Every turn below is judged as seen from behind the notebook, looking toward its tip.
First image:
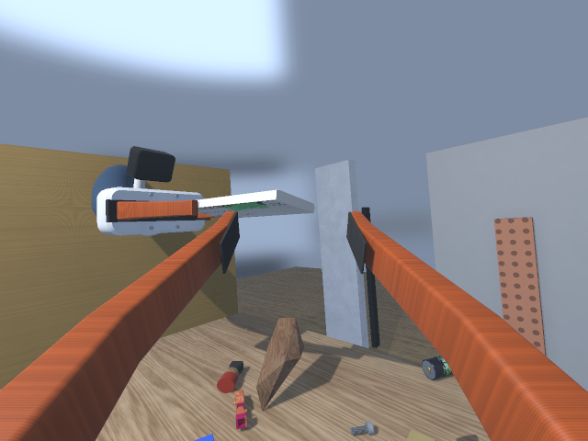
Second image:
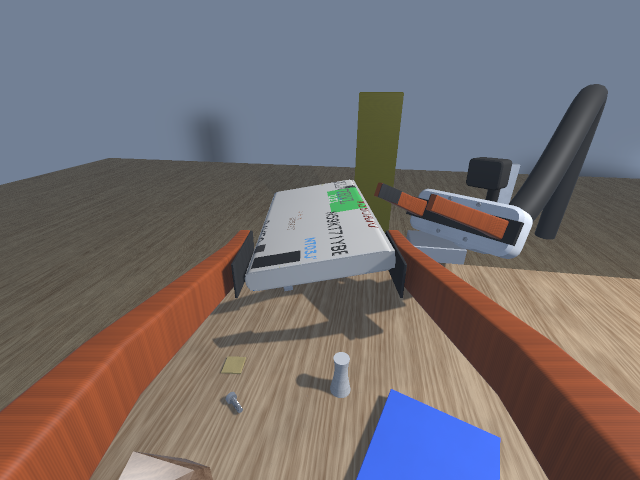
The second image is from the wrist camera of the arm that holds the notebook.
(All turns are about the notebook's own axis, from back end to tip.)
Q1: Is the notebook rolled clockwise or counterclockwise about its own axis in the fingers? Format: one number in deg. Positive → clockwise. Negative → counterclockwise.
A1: -9
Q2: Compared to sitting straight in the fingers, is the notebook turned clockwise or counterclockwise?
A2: counterclockwise
